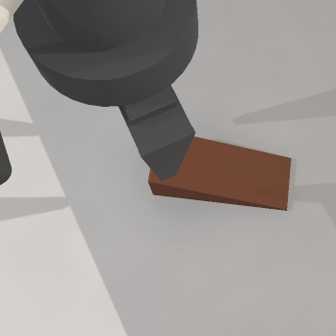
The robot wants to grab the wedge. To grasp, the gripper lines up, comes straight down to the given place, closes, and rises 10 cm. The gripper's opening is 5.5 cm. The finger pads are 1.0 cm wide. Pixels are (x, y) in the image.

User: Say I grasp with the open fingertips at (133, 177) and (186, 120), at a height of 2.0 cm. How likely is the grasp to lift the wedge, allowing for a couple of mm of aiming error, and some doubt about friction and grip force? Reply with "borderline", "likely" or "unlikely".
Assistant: unlikely
